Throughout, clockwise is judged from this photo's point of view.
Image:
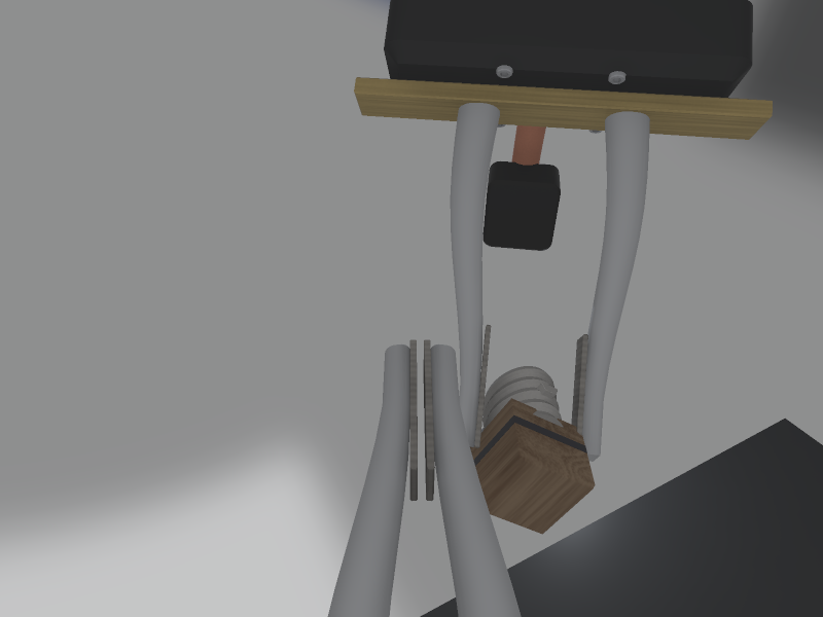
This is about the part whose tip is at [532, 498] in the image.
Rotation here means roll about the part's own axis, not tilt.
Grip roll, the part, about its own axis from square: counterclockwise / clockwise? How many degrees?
27° clockwise

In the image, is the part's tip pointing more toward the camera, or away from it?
toward
